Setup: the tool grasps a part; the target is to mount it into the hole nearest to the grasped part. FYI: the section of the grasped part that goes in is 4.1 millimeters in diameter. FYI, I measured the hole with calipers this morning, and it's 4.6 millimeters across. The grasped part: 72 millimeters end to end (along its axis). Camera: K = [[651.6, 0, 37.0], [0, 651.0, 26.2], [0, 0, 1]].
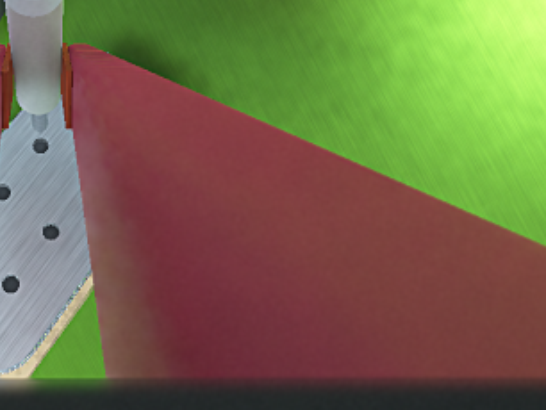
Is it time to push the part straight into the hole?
Yes. It's lined up and straight, so push it straight in.

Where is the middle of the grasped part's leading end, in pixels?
(40, 132)

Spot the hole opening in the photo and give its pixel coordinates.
(40, 145)

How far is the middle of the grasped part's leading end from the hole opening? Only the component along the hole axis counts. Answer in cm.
1.10 cm

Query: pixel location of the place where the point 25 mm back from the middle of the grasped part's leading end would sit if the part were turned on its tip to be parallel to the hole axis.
(40, 95)

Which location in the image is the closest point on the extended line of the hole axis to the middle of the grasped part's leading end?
(40, 132)

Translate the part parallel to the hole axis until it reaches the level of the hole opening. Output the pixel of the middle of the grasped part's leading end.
(40, 145)
